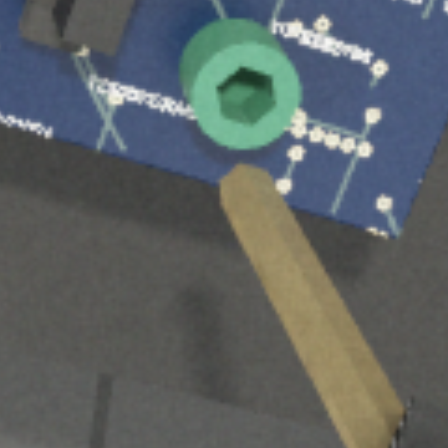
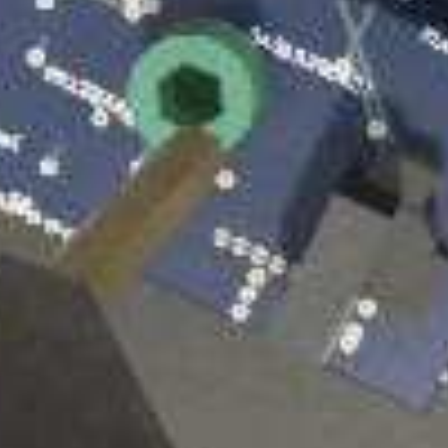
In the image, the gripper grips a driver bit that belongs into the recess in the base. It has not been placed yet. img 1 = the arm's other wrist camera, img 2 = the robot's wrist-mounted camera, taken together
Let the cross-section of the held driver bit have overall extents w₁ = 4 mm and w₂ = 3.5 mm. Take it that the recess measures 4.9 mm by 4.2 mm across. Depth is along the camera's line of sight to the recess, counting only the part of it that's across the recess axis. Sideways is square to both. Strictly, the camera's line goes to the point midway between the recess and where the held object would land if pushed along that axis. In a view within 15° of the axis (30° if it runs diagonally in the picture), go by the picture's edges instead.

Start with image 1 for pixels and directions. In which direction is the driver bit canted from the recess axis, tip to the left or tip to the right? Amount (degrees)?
Left, 1°
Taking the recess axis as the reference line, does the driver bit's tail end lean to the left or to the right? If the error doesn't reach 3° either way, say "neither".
neither
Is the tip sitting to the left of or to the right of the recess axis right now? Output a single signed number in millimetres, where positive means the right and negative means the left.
-3.2
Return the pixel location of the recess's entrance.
x=246, y=96
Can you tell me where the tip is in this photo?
x=244, y=188
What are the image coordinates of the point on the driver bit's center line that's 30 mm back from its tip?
x=352, y=387
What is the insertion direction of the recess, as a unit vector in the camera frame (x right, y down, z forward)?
[-0.25, -0.52, 0.82]
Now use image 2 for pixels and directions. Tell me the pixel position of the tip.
x=194, y=155
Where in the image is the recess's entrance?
x=190, y=98
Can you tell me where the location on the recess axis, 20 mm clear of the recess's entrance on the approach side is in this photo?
x=125, y=169
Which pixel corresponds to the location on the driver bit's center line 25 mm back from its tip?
x=92, y=265
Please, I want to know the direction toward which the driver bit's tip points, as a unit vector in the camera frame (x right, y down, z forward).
[0.27, -0.32, 0.91]
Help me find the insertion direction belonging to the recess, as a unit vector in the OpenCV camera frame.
[0.25, -0.33, 0.91]
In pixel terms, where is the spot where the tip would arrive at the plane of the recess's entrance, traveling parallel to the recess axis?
x=241, y=97
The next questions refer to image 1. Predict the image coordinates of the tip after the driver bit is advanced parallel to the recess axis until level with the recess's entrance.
x=202, y=103
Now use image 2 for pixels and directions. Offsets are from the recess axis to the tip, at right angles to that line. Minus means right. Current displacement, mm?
-3.3 mm
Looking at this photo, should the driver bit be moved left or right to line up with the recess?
It should be moved left.
